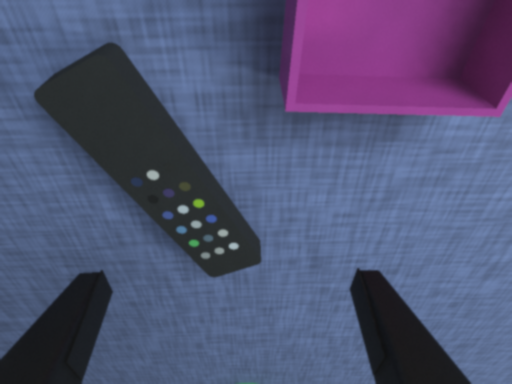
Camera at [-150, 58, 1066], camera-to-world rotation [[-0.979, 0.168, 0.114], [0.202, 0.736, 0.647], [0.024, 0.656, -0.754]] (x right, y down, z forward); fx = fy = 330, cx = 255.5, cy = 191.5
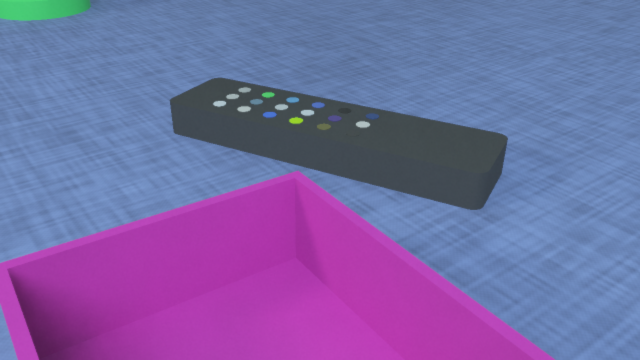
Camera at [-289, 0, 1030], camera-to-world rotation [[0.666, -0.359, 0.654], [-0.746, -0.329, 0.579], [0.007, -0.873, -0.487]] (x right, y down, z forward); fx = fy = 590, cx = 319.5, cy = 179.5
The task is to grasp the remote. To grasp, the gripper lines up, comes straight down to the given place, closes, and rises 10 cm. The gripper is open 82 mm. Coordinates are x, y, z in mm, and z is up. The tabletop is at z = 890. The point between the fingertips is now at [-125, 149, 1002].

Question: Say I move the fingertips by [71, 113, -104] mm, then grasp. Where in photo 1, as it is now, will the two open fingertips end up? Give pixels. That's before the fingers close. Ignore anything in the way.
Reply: [136, 260] and [236, 260]

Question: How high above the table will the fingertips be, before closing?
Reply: 7 mm

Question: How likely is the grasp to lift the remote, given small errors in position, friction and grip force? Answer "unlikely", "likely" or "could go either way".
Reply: unlikely

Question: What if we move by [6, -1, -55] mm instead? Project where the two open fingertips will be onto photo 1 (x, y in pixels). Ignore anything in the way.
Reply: [133, 178] and [310, 178]

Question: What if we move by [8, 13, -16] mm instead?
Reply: [117, 269] and [323, 267]
